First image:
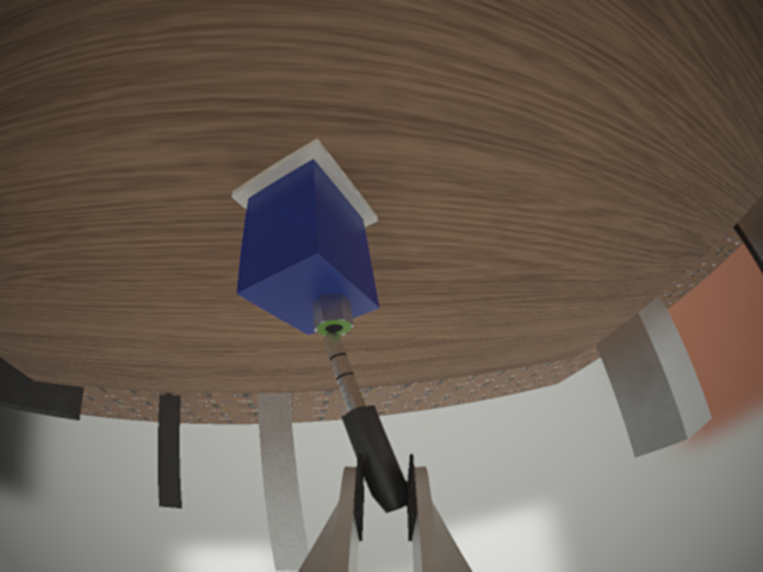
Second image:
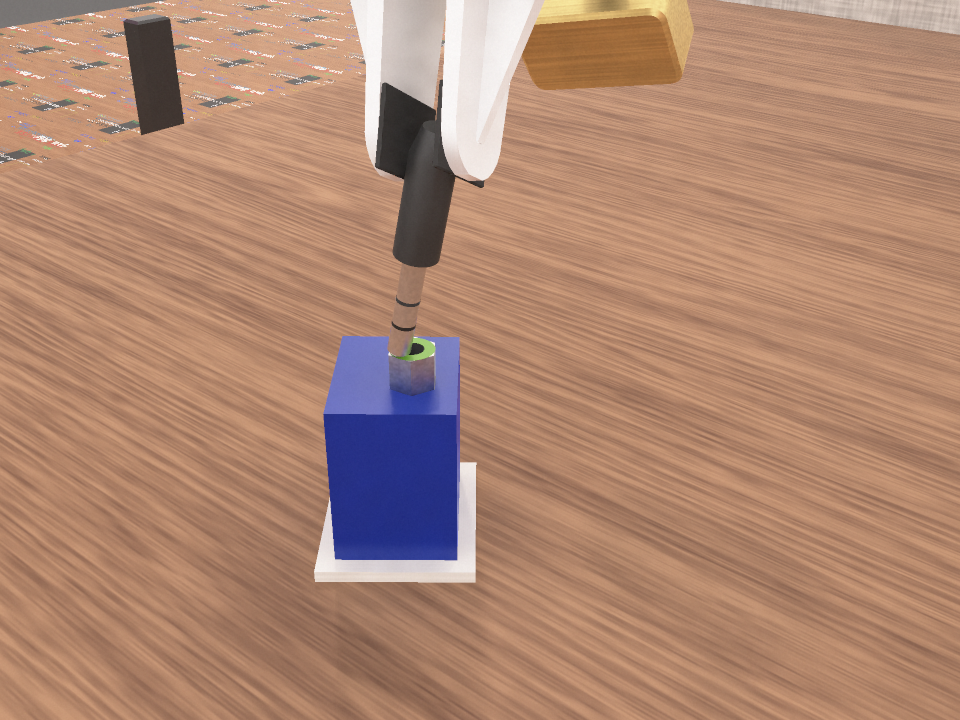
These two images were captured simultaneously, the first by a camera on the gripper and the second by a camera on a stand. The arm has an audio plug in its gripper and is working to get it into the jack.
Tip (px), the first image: (330, 335)
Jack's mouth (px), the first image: (334, 328)
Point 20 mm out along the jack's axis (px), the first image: (340, 382)
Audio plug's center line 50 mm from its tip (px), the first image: (380, 468)
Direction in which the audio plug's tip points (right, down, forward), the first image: [-0.37, -0.78, 0.51]
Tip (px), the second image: (398, 352)
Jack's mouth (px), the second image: (412, 349)
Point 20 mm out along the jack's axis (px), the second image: (410, 281)
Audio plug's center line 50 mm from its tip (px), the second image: (429, 182)
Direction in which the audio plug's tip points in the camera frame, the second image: [-0.19, 0.81, 0.56]
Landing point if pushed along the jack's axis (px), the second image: (398, 354)
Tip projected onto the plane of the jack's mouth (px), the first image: (330, 333)
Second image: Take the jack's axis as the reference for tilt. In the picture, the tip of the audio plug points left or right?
left
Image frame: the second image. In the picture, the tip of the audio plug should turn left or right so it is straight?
right
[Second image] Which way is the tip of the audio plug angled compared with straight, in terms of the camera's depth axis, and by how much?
Away from the camera, 6.0°
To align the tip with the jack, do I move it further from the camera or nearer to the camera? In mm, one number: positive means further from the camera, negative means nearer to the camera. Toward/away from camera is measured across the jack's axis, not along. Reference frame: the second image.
2.6
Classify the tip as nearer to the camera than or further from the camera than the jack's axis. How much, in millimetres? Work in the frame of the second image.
Nearer, 2.6 mm
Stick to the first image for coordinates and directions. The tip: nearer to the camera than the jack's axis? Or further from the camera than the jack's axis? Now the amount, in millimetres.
Further, 4.2 mm
